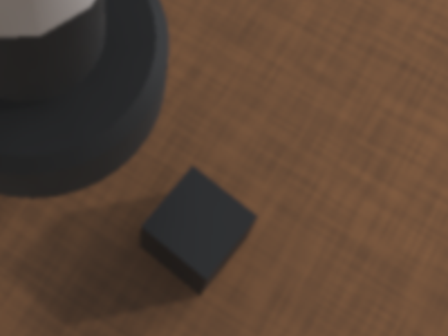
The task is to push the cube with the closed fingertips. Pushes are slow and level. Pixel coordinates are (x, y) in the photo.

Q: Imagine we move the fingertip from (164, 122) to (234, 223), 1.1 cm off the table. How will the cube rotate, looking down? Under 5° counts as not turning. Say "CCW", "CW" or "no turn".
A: CW
